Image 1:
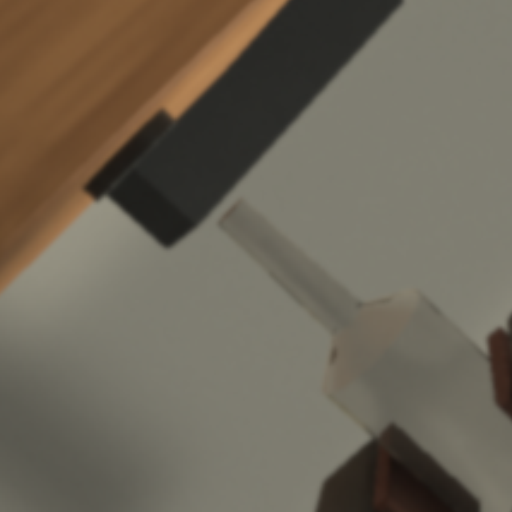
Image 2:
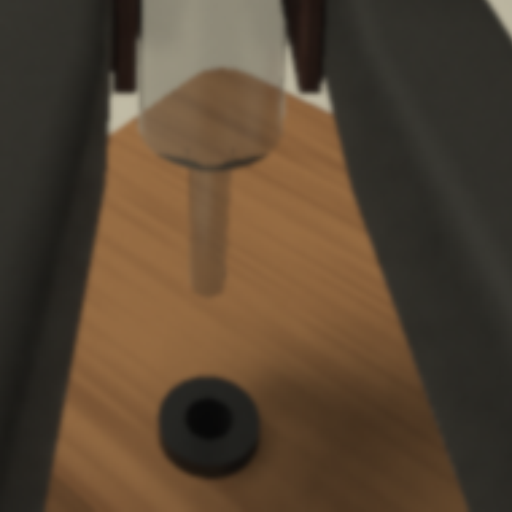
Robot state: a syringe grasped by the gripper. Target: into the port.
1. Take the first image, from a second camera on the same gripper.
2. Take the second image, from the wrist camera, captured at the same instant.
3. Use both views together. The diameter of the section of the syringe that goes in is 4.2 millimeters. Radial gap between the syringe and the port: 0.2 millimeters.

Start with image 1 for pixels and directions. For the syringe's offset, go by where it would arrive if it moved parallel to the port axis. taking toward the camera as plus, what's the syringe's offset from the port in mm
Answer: -6.5 mm

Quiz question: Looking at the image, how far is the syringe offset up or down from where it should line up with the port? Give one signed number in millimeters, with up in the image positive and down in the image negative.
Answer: +2.3 mm

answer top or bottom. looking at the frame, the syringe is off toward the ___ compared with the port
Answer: top

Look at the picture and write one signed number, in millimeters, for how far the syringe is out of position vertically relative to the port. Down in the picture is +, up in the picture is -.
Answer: -2.3 mm
